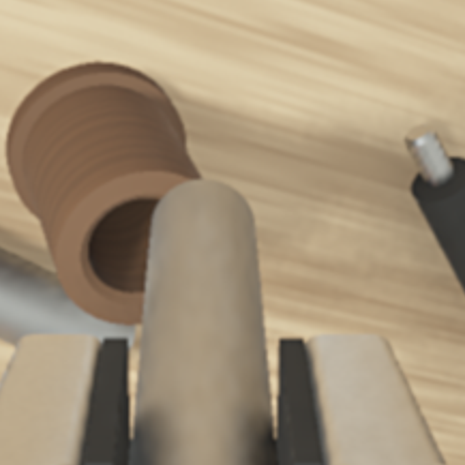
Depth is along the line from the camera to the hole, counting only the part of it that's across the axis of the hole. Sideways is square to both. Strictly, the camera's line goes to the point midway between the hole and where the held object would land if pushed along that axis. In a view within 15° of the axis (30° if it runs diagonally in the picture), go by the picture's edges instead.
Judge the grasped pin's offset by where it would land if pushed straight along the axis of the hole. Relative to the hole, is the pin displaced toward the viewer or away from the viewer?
Toward the viewer

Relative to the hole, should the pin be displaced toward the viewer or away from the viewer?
Away from the viewer

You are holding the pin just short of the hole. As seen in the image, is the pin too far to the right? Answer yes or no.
Yes

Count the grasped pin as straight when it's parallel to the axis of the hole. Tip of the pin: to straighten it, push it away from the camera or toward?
Toward

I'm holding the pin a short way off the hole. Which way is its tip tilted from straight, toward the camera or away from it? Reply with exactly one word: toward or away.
away

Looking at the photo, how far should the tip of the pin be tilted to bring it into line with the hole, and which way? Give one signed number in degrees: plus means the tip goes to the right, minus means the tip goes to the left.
-11.0°
